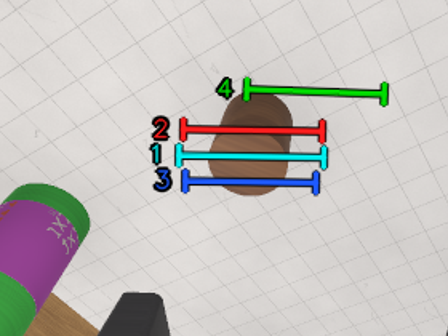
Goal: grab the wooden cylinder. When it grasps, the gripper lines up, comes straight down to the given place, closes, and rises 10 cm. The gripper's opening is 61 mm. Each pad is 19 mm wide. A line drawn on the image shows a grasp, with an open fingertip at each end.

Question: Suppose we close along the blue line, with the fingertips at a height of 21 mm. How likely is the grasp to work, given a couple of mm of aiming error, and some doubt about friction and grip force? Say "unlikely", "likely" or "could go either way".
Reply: unlikely
